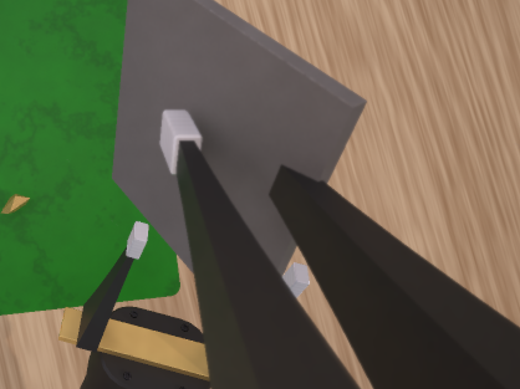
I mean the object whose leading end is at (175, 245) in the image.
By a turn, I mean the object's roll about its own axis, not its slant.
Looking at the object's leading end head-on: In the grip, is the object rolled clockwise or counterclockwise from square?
clockwise
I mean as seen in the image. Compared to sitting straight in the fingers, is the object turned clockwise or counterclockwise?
counterclockwise
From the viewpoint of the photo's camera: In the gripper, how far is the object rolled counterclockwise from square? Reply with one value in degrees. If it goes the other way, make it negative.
29
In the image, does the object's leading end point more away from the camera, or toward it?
away
